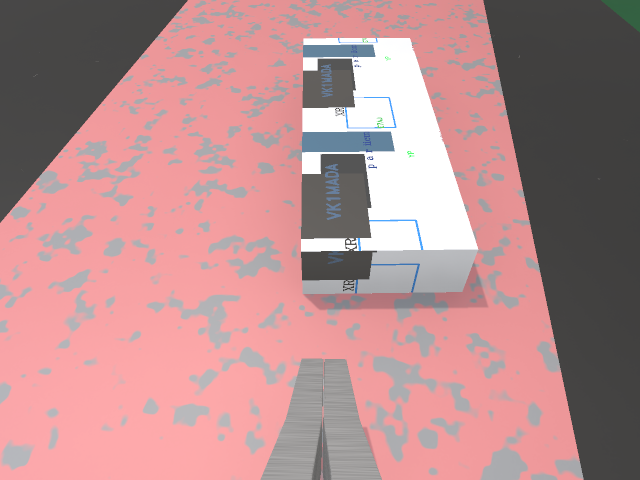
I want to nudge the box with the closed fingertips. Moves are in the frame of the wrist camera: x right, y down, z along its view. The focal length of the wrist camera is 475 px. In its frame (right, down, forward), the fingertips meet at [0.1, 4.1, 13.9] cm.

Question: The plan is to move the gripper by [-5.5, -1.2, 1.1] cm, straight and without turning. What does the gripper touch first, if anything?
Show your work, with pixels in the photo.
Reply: Path of the gripper's tip: [323, 380] to [149, 331]
Height above the table: 2.1 cm to 2.1 cm
Nothing is in the way.
Answer: Nothing

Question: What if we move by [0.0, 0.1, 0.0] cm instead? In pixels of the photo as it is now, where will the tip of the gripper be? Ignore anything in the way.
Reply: [323, 382]
